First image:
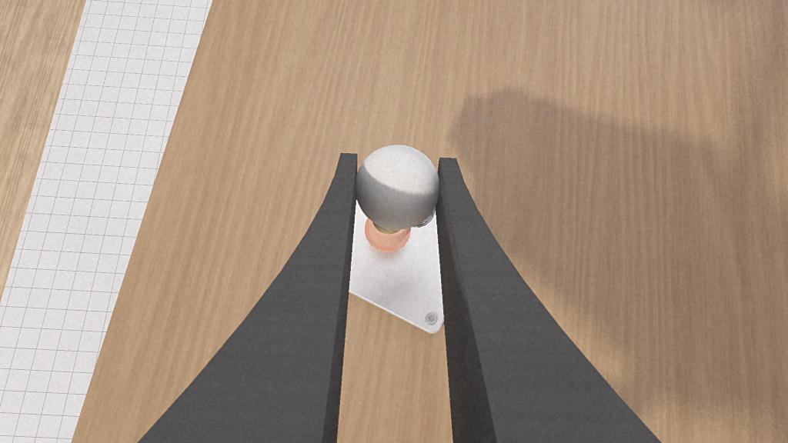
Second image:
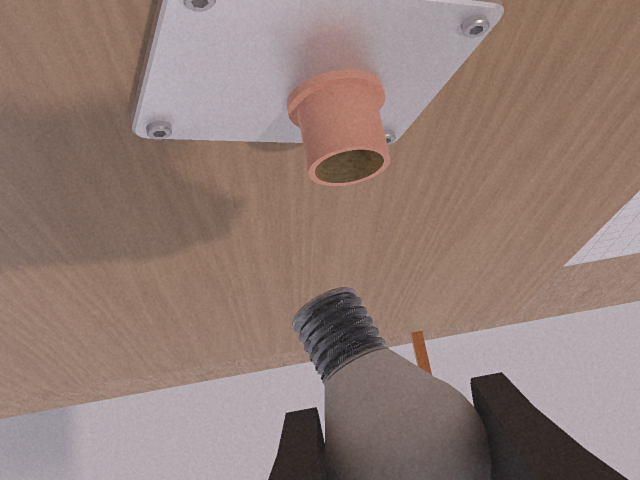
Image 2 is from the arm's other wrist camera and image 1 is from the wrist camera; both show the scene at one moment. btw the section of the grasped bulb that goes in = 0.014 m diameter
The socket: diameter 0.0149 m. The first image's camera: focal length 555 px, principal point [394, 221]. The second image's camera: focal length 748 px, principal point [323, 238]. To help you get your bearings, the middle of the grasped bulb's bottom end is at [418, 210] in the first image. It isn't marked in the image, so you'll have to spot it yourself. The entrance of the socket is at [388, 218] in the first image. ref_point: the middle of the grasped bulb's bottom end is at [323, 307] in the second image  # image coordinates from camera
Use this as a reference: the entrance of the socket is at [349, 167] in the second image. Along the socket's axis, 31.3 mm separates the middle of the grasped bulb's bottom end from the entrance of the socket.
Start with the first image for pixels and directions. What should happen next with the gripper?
Tilt the grasped bulb's rear end 17 degrees right and 9 degrees away from the camera, pivoting on its leading end. Shift the grasped bulb 11.4 mm left and 5.9 mm away from the camera. Then guide it straight in.
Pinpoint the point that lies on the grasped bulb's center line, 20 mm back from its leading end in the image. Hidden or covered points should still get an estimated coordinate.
[405, 196]
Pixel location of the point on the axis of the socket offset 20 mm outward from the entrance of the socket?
[390, 201]
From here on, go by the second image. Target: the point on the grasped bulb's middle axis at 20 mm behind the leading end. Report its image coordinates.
[375, 399]
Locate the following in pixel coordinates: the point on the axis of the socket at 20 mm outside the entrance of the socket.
[367, 254]
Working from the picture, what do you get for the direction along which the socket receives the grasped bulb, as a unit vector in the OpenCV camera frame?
[-0.17, -0.92, 0.36]
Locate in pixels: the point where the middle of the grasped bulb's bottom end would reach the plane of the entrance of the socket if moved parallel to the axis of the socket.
[297, 160]
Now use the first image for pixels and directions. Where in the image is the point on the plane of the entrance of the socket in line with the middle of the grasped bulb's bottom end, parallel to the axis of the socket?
[412, 235]
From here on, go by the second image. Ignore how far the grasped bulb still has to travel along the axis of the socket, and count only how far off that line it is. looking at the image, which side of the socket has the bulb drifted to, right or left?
left
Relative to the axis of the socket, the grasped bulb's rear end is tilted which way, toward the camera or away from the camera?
toward
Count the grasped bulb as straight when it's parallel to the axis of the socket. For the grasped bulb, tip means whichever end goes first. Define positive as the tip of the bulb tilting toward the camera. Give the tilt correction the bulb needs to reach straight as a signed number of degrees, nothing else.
6
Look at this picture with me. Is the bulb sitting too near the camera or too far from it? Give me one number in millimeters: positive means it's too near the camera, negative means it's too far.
+7.6 mm
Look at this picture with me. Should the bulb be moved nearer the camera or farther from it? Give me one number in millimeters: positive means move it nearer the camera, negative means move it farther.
-7.6 mm
